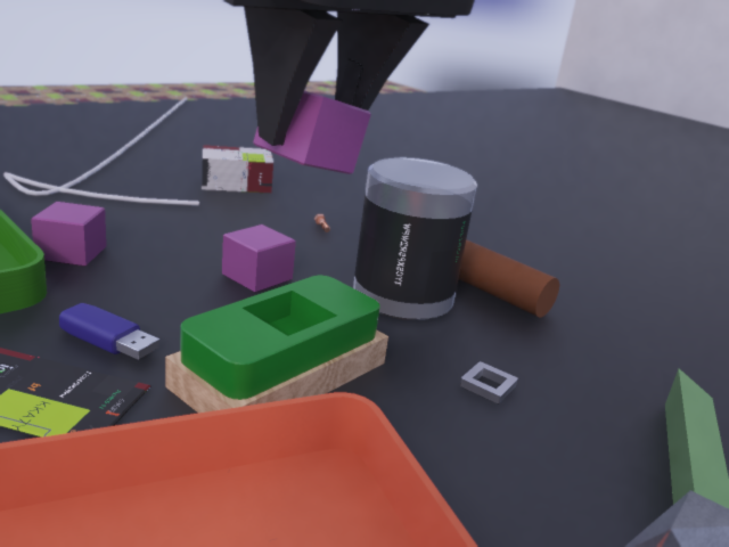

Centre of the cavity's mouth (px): (290, 311)
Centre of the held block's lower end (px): (303, 160)
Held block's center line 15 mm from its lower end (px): (314, 119)
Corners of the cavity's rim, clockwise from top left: (241, 307), (292, 290), (338, 315), (287, 336)
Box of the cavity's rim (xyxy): [241, 290, 338, 336]
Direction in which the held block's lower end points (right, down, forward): [-0.30, 0.93, 0.22]
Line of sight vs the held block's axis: 85 deg
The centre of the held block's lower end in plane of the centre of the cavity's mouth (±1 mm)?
No
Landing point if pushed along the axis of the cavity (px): (290, 311)
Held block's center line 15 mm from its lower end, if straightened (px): (306, 118)
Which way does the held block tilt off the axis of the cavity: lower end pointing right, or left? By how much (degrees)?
11 deg left
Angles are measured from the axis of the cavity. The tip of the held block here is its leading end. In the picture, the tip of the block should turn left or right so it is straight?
right
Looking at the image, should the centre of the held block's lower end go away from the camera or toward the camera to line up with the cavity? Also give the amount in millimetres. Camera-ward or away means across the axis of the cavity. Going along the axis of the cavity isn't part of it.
0.2 mm toward
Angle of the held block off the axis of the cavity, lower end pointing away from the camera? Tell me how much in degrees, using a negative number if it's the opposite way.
-10
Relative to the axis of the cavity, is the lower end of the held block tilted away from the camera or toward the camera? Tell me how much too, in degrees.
10 deg toward
